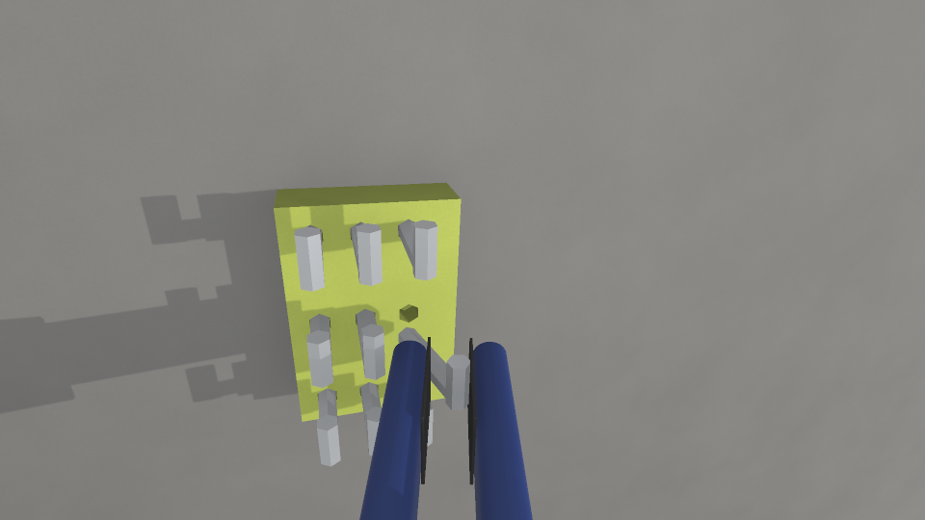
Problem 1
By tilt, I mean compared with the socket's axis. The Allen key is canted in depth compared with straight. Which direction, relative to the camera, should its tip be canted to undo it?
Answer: Away from the camera

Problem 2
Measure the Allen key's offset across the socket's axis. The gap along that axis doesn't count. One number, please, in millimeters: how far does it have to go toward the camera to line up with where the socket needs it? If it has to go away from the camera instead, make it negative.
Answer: +3.4 mm

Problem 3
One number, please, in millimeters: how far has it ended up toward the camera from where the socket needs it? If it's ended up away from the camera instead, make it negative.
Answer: -3.4 mm

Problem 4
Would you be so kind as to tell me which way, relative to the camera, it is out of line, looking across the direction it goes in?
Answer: Away from the camera

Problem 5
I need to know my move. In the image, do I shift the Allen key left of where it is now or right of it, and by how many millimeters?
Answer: Right of it, 3.1 mm

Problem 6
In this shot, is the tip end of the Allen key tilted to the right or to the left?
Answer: It's tilted to the left.

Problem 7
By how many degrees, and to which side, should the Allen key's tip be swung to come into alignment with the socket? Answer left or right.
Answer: 15.8 degrees, right
